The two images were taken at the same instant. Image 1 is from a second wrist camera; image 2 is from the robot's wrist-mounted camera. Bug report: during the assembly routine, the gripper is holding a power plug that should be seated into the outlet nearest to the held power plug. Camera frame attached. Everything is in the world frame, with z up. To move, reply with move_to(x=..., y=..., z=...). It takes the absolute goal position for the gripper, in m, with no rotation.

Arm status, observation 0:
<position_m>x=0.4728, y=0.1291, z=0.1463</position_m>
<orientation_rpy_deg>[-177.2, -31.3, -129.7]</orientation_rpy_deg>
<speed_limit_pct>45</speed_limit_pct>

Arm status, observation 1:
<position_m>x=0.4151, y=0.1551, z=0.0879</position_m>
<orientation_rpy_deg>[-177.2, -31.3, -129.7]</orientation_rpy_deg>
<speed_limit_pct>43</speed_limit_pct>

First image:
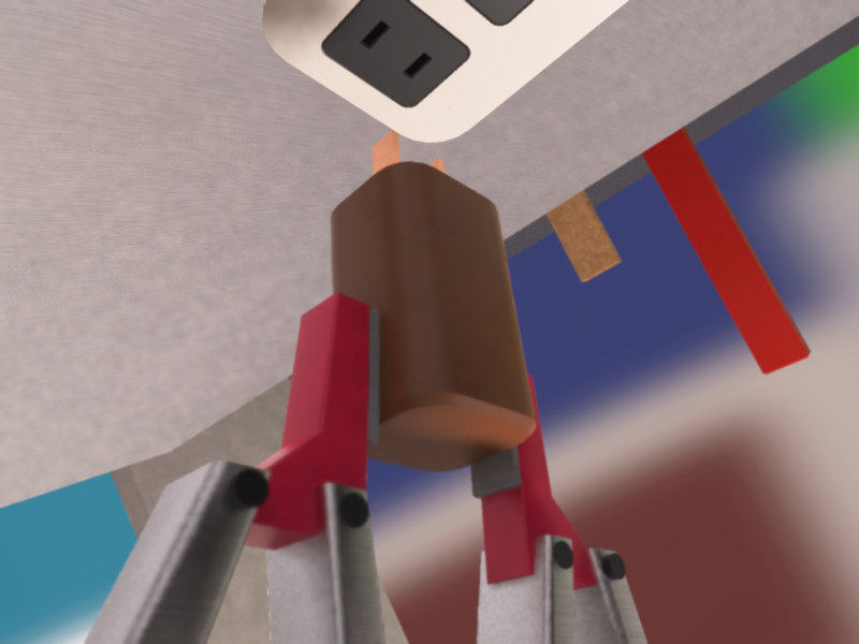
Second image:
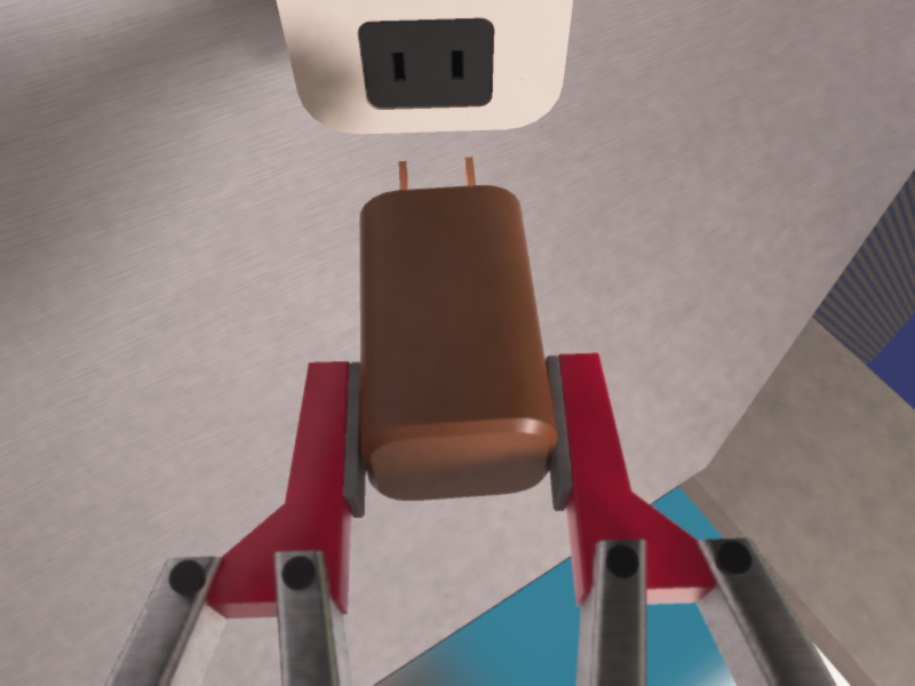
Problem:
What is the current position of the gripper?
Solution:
x=0.4151, y=0.1551, z=0.0879
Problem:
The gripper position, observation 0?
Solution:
x=0.4728, y=0.1291, z=0.1463
